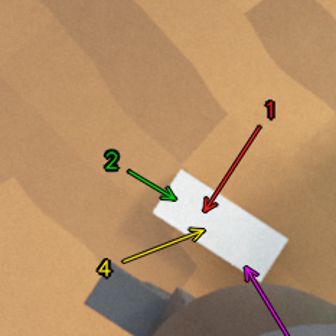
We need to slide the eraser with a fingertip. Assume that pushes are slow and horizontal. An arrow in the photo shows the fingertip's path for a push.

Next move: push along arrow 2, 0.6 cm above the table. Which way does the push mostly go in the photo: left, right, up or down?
right

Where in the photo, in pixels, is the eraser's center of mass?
(219, 225)

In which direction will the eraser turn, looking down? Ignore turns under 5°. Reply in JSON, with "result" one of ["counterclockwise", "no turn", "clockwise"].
{"result": "no turn"}
